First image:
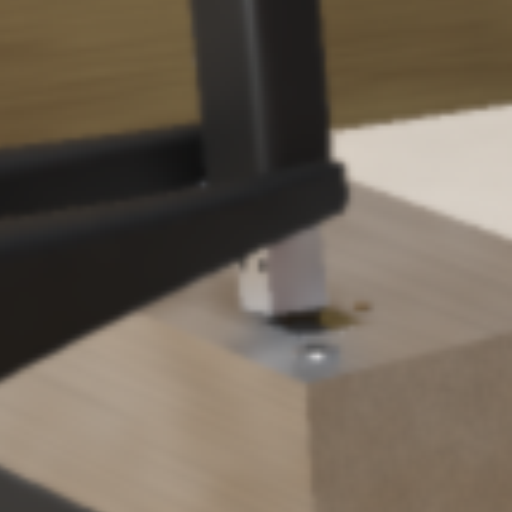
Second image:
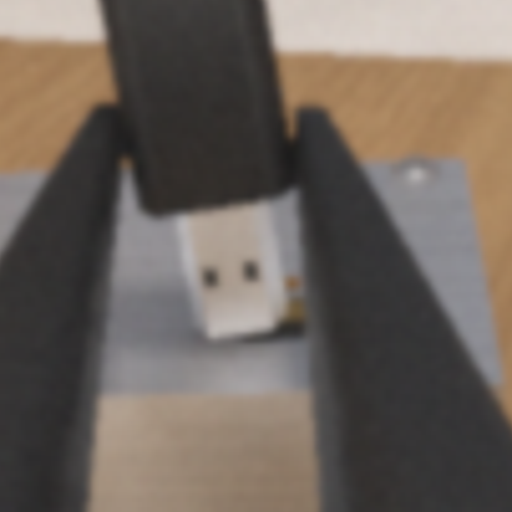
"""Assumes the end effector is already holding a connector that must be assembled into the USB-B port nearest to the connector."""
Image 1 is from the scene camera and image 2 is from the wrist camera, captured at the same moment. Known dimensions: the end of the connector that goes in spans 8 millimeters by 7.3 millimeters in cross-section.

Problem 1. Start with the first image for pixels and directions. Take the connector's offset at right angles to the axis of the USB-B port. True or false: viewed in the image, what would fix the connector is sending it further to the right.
True
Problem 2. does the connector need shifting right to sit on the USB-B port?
yes
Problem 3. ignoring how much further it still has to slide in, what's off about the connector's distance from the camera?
it's too far
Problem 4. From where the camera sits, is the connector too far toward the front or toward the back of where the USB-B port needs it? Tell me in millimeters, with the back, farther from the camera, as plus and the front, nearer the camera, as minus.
+2.5 mm
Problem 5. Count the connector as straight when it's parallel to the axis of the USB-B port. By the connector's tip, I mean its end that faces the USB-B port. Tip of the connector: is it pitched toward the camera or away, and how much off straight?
Toward, 7°
